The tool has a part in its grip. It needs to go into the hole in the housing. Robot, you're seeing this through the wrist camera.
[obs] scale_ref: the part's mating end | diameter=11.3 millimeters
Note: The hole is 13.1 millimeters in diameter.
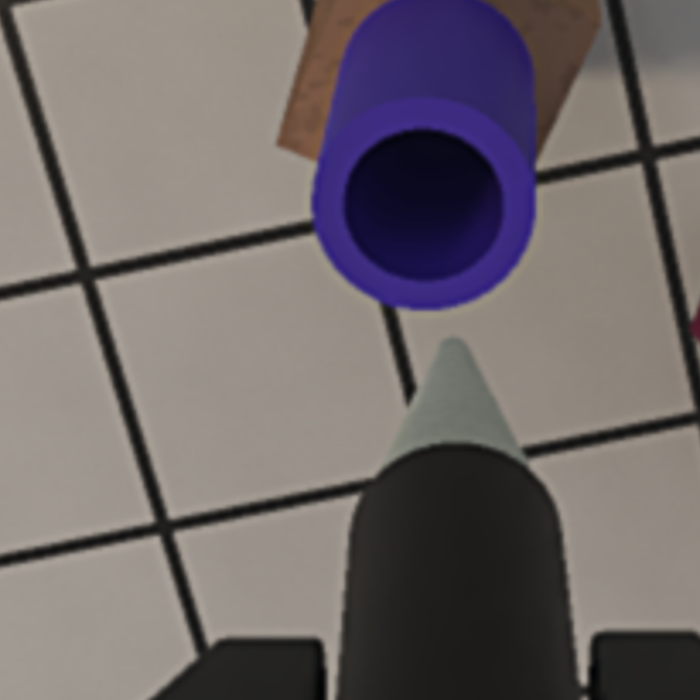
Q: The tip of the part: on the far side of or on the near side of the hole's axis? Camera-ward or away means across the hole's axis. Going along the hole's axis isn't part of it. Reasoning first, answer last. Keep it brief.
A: Leading end at (452, 352), hole at (423, 205)
Gap along the axis ≈ 35.7 mm
Pushed straight in, it lands at (464, 187)
Its miss has a component of 22.2 px to the near side
Scale that way ≈ 11.75 px/mm
Offset = 22.2 / 11.75 = 1.9 mm
Final answer: Near side
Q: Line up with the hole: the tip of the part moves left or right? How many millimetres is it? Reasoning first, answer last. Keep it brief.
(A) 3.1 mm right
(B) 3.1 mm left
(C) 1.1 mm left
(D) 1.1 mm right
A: Leading end at (452, 352), hole at (423, 205)
Gap along the axis ≈ 35.7 mm
Pushed straight in, it lands at (464, 187)
Its miss has a component of 38.8 px right
Scale that way ≈ 12.37 px/mm
Offset = 38.8 / 12.37 = 3.1 mm
Final answer: B
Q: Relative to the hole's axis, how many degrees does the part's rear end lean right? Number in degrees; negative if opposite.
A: +1
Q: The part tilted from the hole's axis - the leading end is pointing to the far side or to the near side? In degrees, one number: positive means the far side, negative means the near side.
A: +3
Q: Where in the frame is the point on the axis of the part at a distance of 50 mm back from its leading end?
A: (458, 668)
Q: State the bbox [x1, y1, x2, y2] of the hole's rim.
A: [343, 128, 504, 281]
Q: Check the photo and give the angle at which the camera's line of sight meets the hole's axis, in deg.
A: 19 degrees
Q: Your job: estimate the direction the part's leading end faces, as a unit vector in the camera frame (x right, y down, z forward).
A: [-0.04, -0.35, 0.94]
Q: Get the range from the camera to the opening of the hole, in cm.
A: 21.7 cm
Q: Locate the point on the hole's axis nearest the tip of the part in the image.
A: (405, 373)
